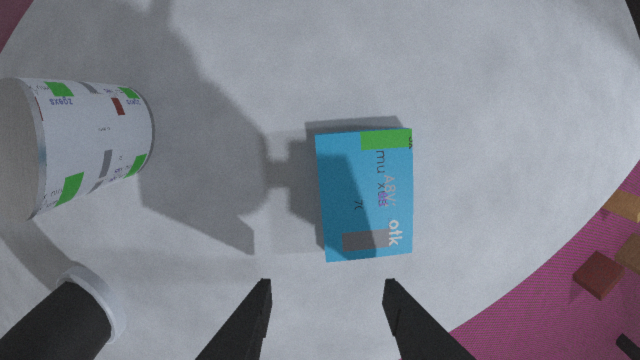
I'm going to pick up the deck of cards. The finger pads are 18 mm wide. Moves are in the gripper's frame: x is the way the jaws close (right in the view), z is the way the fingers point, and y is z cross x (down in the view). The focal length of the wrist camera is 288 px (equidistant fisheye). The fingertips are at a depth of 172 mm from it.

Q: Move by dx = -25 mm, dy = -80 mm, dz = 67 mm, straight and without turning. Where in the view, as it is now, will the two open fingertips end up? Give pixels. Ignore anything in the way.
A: (248, 151) and (340, 152)

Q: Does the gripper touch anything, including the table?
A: Yes
